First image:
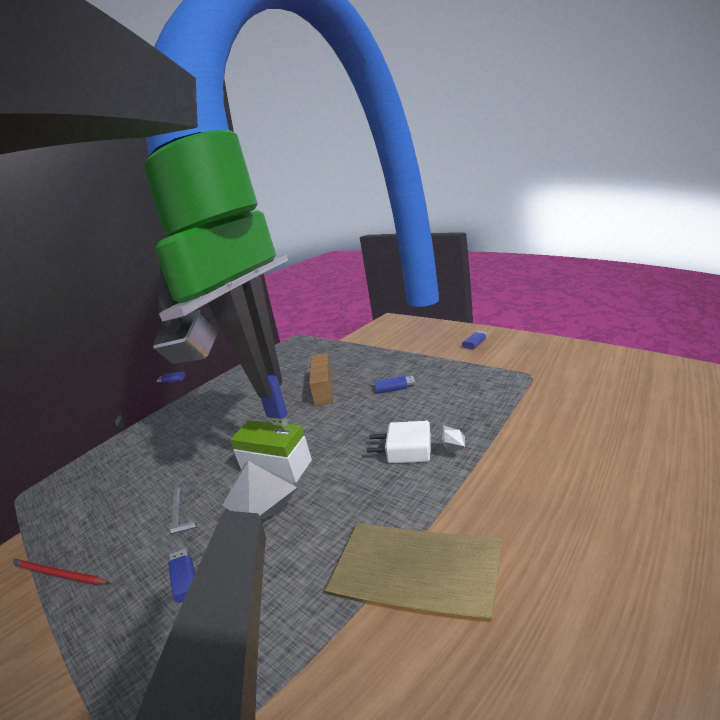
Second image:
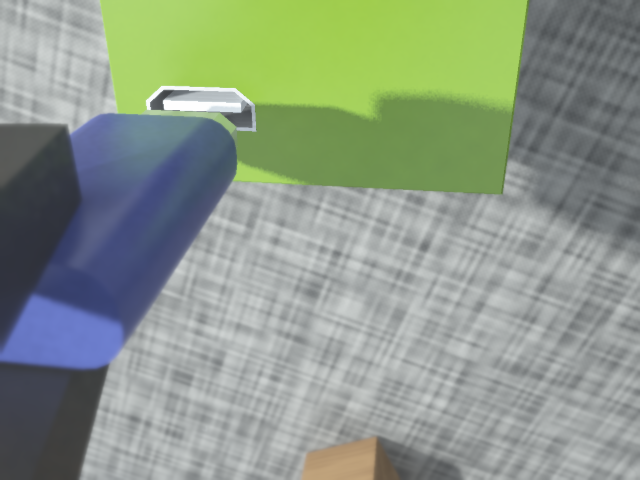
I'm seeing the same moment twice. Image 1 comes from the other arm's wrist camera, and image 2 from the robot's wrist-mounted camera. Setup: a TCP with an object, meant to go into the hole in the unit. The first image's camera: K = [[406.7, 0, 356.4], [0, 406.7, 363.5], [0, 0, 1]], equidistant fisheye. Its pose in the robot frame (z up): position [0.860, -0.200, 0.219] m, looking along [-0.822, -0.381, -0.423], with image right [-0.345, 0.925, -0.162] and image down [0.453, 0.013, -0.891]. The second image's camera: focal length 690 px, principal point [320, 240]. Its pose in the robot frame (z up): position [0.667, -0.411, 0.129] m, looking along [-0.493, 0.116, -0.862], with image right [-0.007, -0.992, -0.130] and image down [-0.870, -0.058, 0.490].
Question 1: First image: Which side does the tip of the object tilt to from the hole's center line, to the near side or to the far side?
Far side
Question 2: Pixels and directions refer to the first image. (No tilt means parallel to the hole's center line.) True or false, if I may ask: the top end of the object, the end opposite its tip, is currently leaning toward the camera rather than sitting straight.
True
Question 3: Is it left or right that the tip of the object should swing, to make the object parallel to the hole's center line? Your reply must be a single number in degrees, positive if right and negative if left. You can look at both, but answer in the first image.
0
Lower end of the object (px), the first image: [279, 424]
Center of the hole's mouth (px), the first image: [282, 431]
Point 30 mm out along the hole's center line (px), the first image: [272, 400]
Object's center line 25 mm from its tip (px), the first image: [271, 398]
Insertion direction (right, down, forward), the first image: [0.16, 0.89, 0.42]
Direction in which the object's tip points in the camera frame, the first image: [0.16, 0.88, 0.45]
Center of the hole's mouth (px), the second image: [200, 108]
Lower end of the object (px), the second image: [185, 127]
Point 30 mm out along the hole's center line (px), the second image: [119, 203]
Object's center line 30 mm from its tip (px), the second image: [83, 231]
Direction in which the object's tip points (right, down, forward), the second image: [0.14, -0.47, 0.87]
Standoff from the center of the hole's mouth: 7.6 mm
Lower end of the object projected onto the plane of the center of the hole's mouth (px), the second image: [201, 108]
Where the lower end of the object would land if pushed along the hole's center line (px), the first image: [282, 431]
